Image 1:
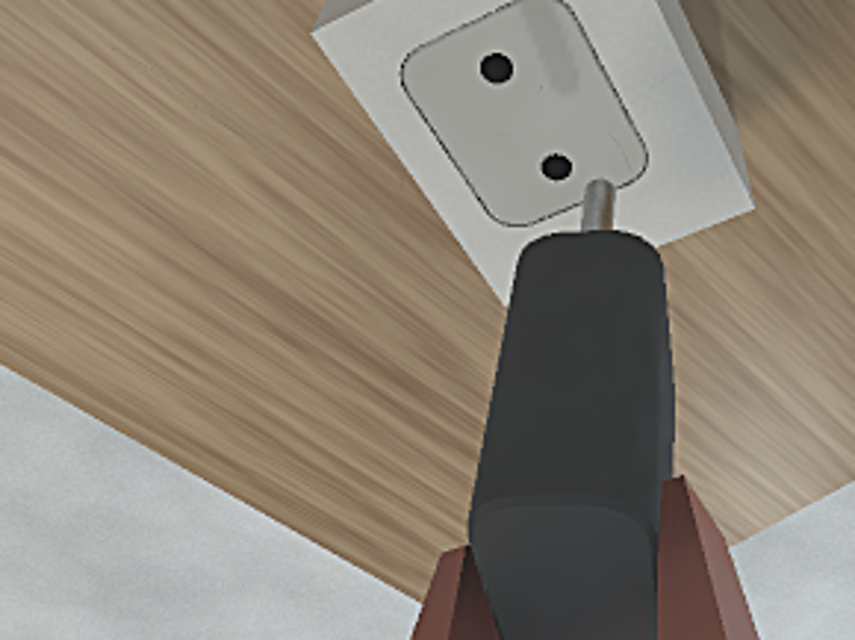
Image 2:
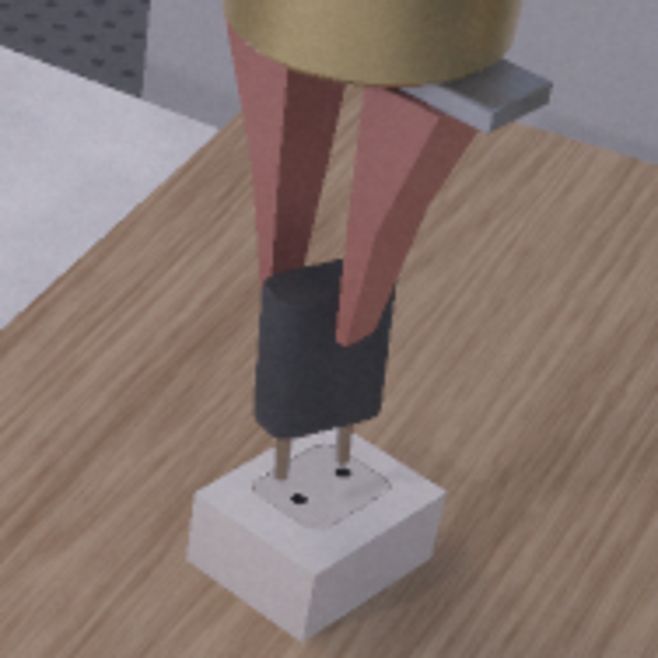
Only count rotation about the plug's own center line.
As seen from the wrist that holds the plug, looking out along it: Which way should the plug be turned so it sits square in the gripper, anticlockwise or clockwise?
Anticlockwise

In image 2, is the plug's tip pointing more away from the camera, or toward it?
Away
